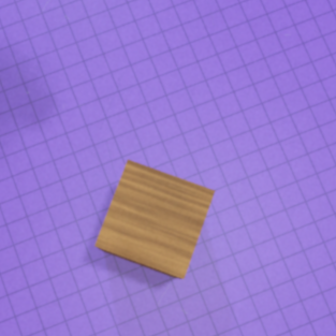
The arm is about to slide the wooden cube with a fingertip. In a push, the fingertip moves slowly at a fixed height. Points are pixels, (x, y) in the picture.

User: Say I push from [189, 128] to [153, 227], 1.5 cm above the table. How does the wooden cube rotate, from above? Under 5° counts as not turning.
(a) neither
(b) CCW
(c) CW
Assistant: a
